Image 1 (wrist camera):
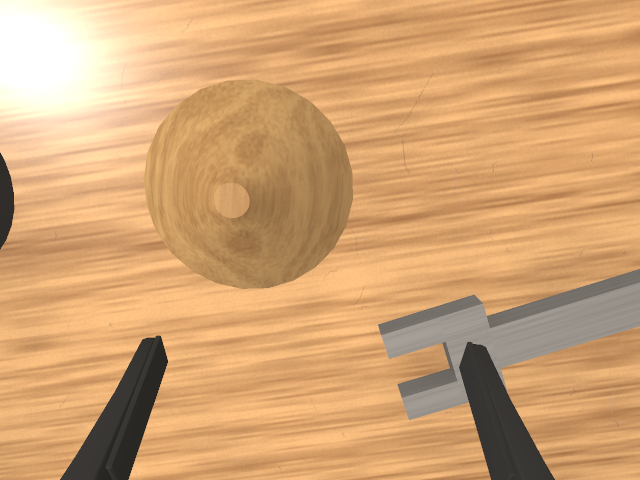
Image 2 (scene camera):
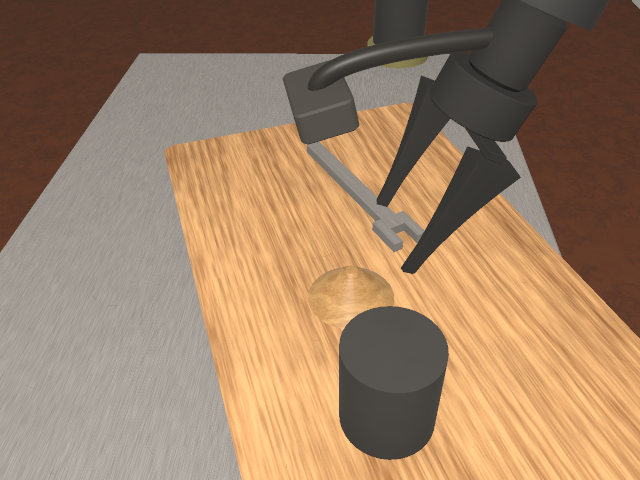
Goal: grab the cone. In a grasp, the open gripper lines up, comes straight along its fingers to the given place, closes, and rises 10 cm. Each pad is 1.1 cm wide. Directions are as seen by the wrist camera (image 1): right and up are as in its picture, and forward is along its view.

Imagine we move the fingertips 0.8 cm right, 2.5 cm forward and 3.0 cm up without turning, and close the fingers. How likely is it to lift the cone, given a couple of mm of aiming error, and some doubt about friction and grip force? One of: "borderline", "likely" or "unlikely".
unlikely

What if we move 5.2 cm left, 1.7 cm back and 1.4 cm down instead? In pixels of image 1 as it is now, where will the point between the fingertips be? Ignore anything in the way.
(96, 425)

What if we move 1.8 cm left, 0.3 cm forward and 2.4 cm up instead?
(251, 263)
